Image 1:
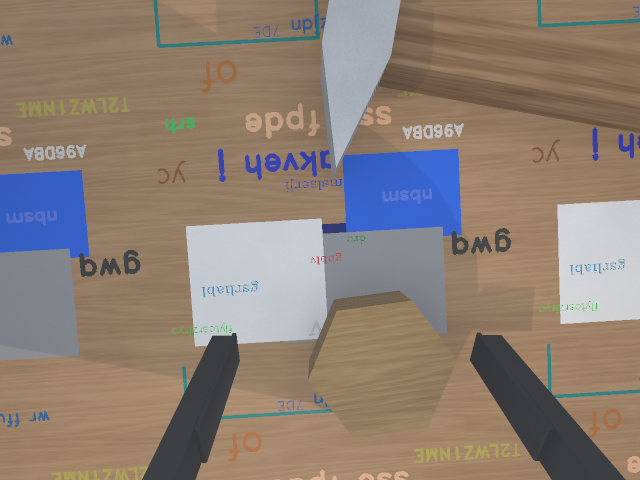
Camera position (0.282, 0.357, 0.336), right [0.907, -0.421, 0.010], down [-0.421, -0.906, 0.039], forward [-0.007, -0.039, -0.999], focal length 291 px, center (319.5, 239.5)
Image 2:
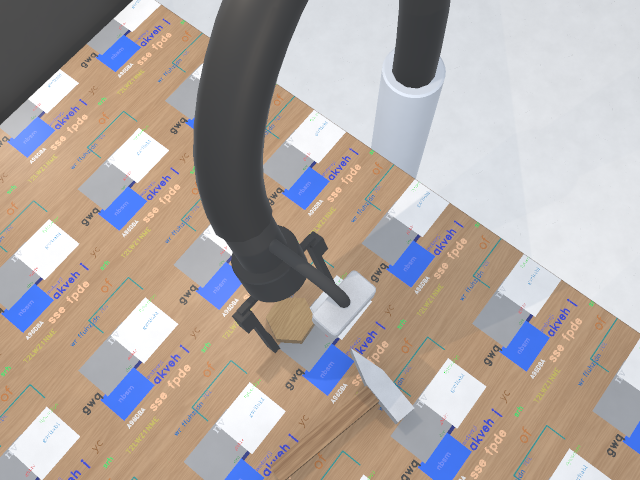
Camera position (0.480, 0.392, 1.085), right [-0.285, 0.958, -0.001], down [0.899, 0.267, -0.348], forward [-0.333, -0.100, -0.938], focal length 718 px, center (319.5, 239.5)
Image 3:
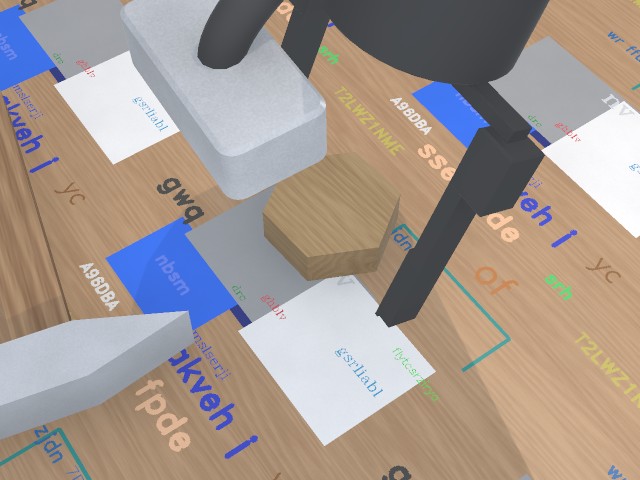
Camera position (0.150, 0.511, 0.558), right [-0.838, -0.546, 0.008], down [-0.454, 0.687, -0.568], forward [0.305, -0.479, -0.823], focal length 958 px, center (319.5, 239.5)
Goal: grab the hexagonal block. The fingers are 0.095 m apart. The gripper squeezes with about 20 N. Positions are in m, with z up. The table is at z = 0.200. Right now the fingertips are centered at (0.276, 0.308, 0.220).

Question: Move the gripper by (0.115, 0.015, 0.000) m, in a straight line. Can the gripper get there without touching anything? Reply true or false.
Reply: true
